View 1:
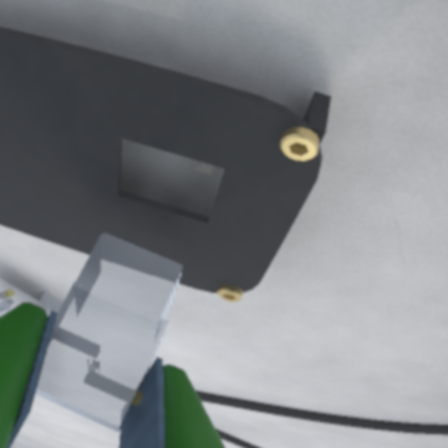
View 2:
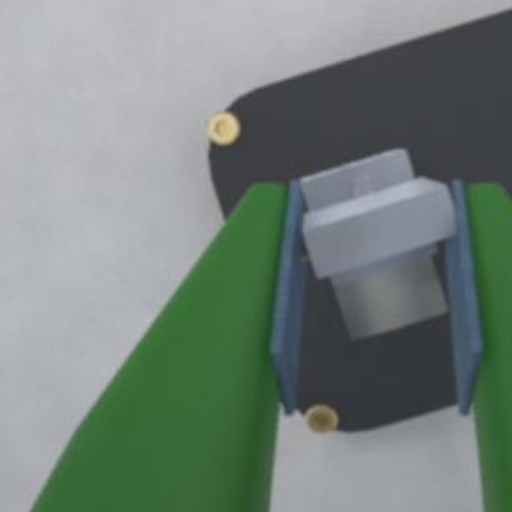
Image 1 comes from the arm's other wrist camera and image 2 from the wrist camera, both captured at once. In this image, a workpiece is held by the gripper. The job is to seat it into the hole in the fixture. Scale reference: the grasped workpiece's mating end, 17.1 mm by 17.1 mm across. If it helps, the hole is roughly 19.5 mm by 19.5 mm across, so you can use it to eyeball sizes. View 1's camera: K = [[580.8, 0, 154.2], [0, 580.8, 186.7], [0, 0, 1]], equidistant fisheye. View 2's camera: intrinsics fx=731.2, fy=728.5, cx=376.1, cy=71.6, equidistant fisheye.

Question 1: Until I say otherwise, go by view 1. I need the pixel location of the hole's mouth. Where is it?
(166,183)
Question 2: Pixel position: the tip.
(140,266)
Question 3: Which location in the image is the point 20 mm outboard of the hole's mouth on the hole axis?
(133,273)
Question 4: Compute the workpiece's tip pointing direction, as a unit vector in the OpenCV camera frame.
[0.39, -0.75, 0.54]
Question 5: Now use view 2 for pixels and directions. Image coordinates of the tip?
(363,211)
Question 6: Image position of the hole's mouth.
(385,282)
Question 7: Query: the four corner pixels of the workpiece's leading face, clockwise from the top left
(303,180), (393,152), (421,240), (332,269)
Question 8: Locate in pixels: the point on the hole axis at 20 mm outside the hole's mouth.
(386,306)
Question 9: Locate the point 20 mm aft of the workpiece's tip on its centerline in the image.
(373,222)
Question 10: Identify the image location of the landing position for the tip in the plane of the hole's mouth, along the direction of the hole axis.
(364,204)
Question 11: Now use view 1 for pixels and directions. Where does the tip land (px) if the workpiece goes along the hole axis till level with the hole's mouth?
(156,222)
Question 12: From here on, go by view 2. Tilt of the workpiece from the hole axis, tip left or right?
Left
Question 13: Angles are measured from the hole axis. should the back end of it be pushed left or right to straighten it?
left
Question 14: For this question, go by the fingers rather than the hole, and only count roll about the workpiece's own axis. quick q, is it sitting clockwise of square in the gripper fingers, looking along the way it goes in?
no
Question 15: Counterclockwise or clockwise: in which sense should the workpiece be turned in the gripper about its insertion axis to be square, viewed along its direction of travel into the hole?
Clockwise
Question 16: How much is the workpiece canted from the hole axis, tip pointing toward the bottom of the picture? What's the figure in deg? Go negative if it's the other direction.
1
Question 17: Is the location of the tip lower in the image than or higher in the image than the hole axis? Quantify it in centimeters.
Higher, 1.48 cm
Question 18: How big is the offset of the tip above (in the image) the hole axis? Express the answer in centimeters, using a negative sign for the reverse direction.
1.48
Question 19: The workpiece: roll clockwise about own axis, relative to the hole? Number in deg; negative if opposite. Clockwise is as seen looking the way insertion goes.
0
